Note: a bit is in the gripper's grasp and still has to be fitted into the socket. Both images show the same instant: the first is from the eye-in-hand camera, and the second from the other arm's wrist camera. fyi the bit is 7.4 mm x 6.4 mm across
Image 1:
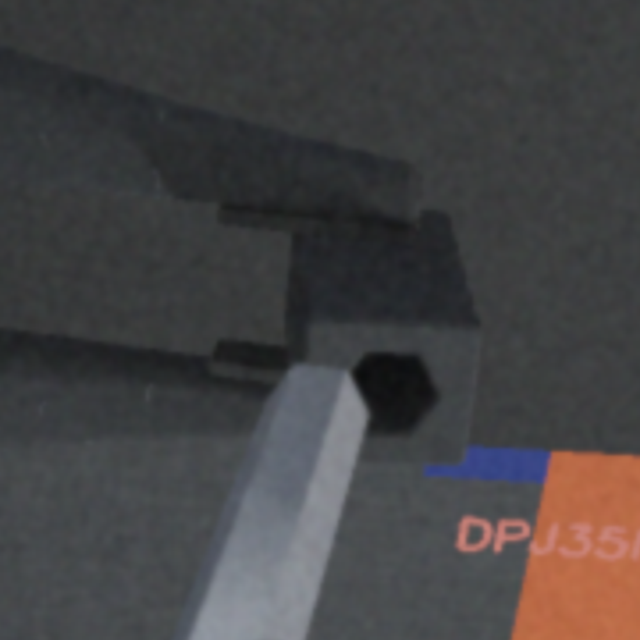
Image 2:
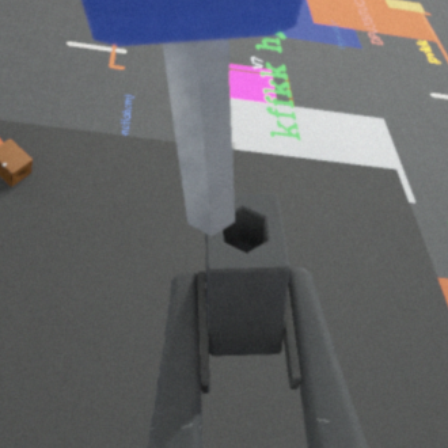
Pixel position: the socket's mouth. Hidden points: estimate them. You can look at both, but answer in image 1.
(387, 394)

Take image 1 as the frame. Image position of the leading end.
(318, 405)

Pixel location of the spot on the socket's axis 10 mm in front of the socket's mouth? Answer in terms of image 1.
(397, 455)

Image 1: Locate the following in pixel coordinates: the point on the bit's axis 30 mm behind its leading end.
(248, 610)

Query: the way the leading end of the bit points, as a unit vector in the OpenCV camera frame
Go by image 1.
[0.19, -0.43, 0.89]

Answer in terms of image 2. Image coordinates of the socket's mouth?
(244, 229)

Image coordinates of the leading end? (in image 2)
(210, 211)

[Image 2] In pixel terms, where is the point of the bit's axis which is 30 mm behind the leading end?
(199, 75)

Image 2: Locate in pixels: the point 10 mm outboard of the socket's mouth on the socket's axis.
(245, 186)

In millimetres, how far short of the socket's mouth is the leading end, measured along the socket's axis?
13.3 mm

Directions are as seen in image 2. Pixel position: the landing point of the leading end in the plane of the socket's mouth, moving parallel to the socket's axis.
(211, 269)

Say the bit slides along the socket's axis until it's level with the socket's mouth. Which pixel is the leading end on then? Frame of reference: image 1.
(309, 326)

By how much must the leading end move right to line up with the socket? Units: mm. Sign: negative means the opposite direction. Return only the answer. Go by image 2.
+5.0

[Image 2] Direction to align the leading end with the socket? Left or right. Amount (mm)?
right, 5.0 mm

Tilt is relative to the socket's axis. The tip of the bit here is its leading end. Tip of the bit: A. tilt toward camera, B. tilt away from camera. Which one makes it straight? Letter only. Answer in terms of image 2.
A

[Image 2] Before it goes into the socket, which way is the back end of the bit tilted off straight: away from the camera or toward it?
The back end is tilted 11° toward the camera.

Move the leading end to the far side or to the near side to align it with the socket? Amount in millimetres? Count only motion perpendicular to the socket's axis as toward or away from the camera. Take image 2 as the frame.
far side, 6.9 mm

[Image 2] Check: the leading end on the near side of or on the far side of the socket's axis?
near side

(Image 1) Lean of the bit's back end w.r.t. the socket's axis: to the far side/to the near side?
near side
